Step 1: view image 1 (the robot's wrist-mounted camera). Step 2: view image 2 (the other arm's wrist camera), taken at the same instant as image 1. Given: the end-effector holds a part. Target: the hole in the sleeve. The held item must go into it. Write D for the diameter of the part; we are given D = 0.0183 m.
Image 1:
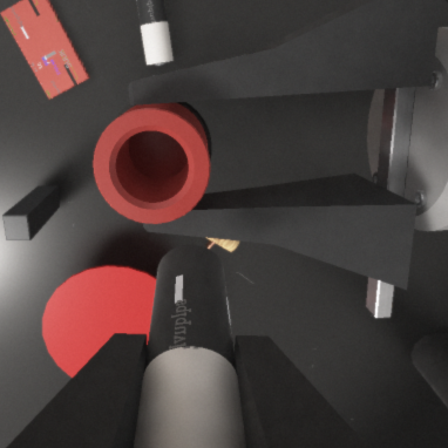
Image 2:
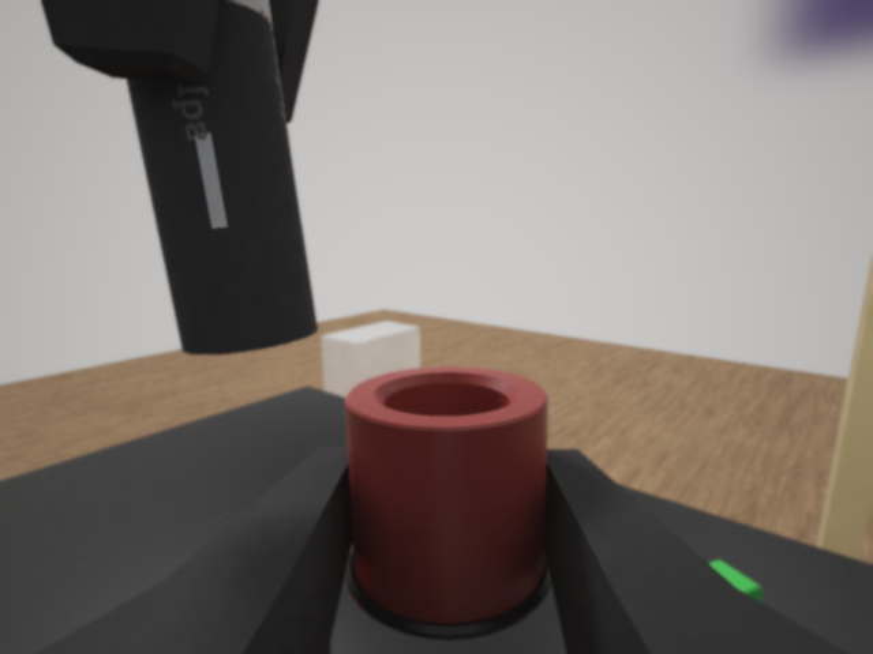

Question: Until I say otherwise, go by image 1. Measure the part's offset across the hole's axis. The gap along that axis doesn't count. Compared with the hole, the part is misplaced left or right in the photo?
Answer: Right
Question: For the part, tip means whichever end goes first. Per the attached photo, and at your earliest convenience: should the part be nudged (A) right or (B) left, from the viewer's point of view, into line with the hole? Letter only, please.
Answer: B
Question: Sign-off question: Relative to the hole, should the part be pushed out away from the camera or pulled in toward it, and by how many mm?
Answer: In toward the camera, 24.7 mm
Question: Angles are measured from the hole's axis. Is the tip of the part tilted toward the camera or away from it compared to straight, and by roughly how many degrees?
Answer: Toward the camera, 5°
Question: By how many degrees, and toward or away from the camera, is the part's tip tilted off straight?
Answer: 5 degrees, toward the camera.
